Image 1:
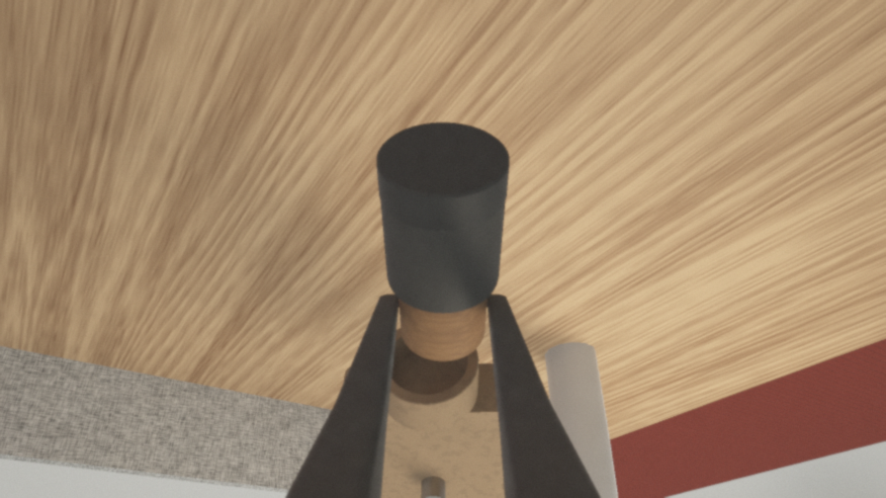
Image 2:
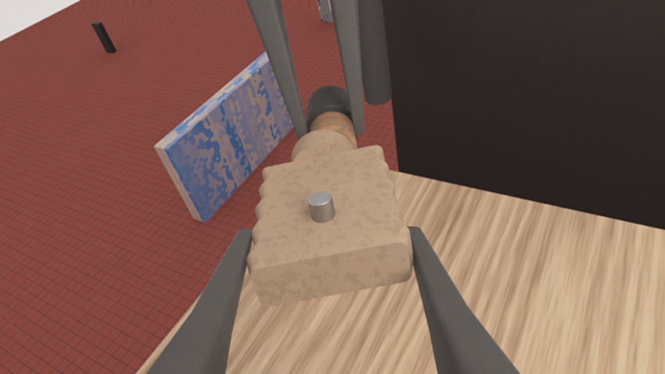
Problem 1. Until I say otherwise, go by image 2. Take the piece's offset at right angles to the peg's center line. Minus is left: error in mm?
-5.1 mm
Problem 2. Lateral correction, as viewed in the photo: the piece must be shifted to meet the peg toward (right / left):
Right
